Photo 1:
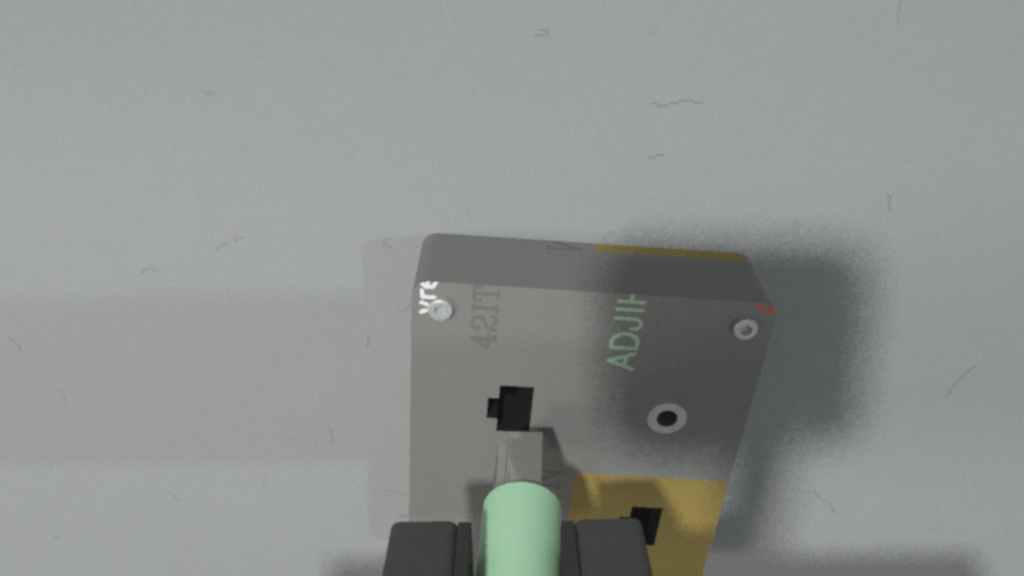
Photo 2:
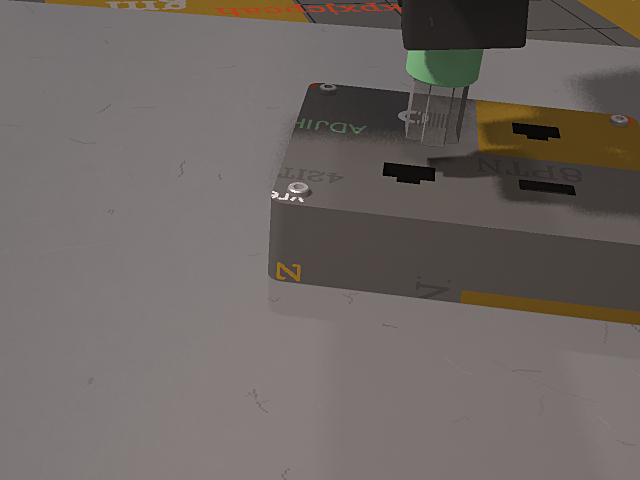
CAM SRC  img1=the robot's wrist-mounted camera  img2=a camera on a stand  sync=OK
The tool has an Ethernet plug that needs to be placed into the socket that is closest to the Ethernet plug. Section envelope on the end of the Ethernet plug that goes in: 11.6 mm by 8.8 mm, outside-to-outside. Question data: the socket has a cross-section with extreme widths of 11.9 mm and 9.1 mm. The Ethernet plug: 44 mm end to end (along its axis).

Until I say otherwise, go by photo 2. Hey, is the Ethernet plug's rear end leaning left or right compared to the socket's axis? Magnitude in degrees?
1.4 degrees right

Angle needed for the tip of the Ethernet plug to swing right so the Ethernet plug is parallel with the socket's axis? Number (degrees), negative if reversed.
1.4

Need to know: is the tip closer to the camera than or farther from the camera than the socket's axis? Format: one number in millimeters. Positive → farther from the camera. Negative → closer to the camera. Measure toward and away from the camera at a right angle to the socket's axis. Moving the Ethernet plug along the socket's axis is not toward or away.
3

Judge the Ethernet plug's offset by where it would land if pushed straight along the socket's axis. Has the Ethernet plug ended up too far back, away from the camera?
Yes

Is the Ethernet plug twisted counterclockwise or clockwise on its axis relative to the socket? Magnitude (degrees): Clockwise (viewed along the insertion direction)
5.0 degrees counterclockwise

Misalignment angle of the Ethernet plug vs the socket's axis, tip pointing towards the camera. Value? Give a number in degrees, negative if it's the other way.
-2.8

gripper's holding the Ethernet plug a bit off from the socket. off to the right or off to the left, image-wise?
to the right

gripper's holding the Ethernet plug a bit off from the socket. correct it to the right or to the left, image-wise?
to the left

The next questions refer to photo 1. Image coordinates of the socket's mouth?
x=514, y=409

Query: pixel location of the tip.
x=525, y=453

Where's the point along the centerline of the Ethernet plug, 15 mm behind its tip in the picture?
x=522, y=510

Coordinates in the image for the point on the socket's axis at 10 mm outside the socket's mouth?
x=514, y=442

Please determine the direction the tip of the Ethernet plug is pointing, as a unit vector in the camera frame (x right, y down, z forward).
[0.06, -0.53, 0.85]

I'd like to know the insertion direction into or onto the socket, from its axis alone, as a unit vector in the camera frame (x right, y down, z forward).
[0.01, -0.51, 0.86]

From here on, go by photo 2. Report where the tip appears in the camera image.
x=431, y=135

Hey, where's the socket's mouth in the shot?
x=409, y=171

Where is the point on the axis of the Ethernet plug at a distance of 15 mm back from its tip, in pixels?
x=441, y=74

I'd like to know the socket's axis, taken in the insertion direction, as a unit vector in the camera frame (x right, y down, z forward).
[-0.07, 0.85, 0.52]

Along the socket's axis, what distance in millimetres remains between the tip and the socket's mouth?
8 mm

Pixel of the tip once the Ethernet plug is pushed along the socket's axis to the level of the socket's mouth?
x=426, y=169

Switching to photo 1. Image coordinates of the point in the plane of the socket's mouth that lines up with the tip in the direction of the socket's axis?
x=525, y=424

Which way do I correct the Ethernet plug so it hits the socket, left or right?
left

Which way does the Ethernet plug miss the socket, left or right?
right
